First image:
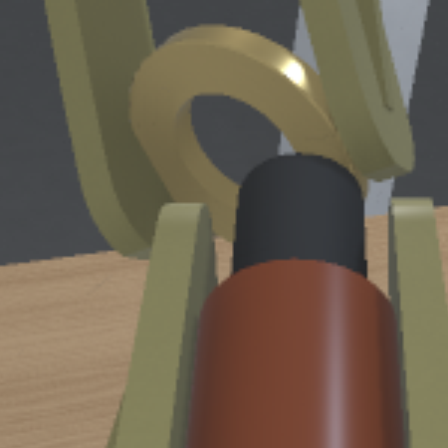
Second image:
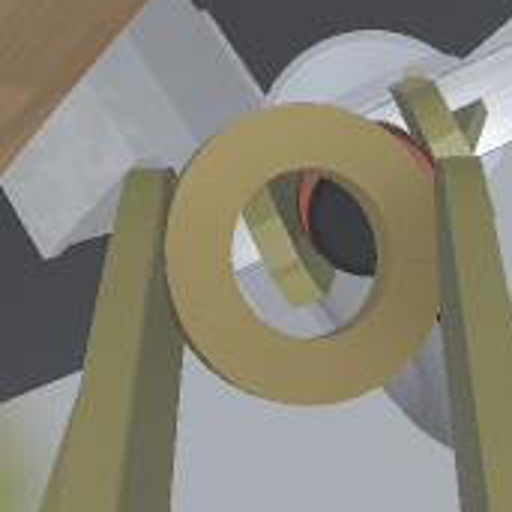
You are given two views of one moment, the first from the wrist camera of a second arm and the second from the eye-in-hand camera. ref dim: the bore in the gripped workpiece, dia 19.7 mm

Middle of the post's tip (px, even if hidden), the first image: [300, 194]
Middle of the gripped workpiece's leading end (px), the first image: [236, 156]
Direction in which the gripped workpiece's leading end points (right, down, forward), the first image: [-0.44, 0.61, -0.66]
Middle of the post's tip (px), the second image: [368, 217]
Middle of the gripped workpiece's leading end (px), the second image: [301, 254]
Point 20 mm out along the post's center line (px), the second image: [367, 237]
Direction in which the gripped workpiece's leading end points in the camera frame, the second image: [-0.43, 0.13, 0.89]
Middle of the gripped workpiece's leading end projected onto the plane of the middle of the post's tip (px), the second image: [305, 245]
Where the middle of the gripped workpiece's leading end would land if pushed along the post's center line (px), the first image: [232, 197]

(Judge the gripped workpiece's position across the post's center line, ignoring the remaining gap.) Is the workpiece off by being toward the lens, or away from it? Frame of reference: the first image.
Away from the lens, 1.1 mm.

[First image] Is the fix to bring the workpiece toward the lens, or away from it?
Toward the lens, 1.1 mm.

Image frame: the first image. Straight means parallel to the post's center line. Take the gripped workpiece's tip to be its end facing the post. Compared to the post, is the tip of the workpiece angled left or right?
Left.

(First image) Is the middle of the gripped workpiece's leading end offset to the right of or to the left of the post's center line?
Left

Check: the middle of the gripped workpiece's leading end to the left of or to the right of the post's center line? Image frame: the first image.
Left

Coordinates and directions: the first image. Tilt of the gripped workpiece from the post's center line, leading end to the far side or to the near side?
Far side

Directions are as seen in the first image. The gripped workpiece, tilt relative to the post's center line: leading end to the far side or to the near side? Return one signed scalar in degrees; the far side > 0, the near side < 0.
5
